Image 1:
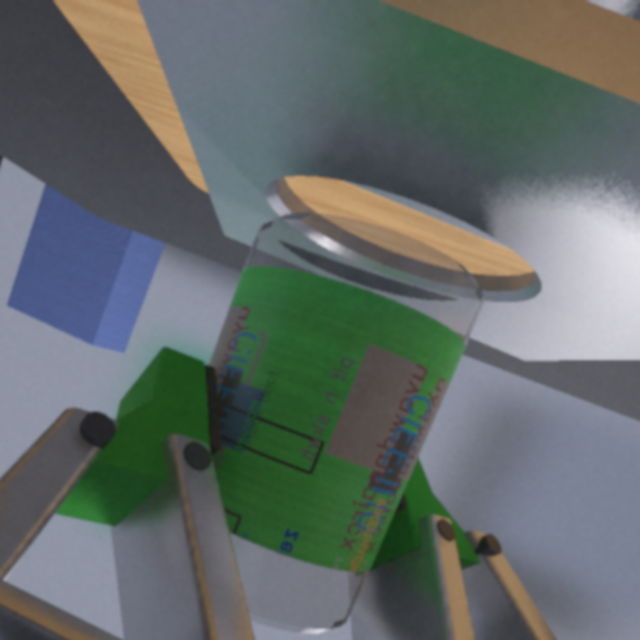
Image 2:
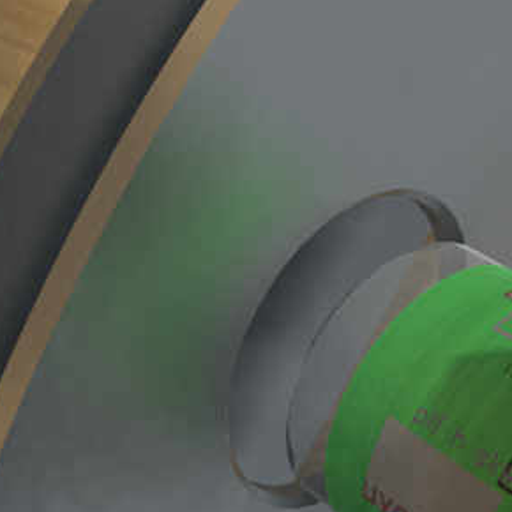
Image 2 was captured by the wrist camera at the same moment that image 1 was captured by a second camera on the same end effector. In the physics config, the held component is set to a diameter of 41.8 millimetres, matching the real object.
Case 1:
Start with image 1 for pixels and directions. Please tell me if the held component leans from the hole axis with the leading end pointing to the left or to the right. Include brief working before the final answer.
Leading end at [369, 261]
50 mm back along its center line: [269, 514]
If it were straight, that would be at [258, 506]
The difference has a component of 13.6 px to the right
At about 5.13 px/mm, that's 13.6 / 5.13 = 2.7 mm
Its tail end leans asin(2.7 / 50) = 3° that way, so its leading end points to the left
Answer: left

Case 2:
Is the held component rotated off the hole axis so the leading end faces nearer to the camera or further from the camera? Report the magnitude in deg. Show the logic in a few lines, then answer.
If it were straight, the held component would be seen about 78° from end-on
It's seen about 75° from end-on
Its tail end leans 78 - 75 = 3° nearer to the camera, so its leading end points further from the camera
Answer: further, 3°
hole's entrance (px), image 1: [394, 246]
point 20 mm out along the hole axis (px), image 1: [345, 351]
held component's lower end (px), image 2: [389, 370]
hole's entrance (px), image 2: [359, 355]
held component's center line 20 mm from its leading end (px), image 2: [494, 440]
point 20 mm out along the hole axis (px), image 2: [470, 418]
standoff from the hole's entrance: 3.9 mm
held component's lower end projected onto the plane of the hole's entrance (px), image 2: [370, 359]
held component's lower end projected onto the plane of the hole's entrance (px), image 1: [379, 240]
